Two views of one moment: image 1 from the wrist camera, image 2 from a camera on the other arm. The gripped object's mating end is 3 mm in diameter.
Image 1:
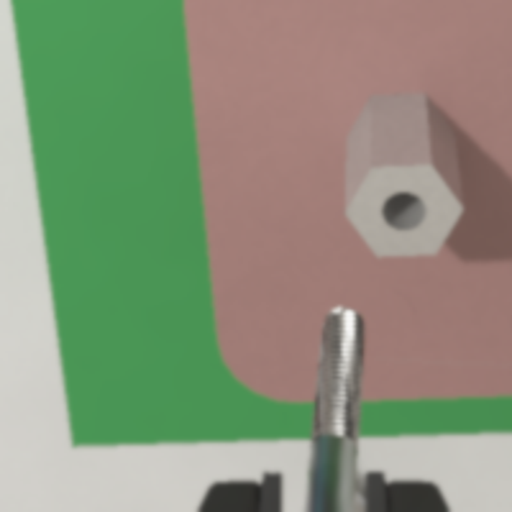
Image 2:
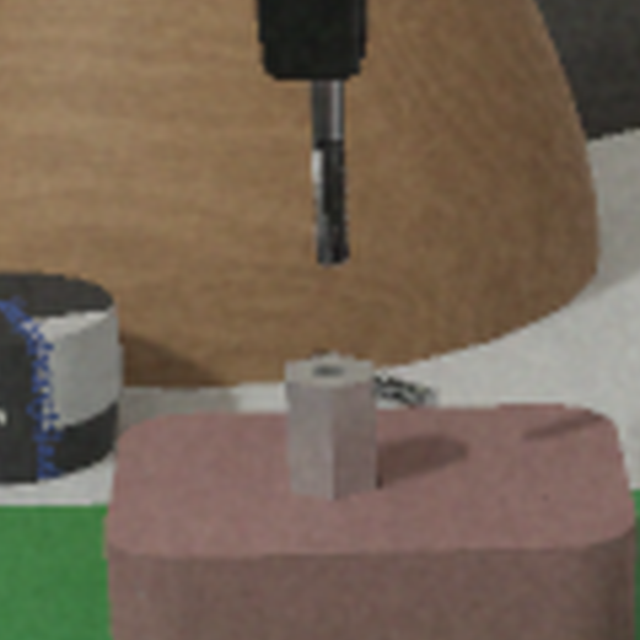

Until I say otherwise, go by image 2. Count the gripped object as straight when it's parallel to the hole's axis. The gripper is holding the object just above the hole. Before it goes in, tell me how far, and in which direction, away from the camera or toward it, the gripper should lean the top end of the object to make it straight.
2 degrees, away from the camera

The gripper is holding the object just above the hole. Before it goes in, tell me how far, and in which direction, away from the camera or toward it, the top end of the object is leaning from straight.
2 degrees, toward the camera

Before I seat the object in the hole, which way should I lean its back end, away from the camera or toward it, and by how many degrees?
Away from the camera, by 2 degrees.

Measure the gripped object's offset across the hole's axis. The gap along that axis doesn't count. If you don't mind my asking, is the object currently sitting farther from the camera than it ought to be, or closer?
closer

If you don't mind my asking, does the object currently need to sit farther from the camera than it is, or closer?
farther

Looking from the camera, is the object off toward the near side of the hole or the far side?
Near side
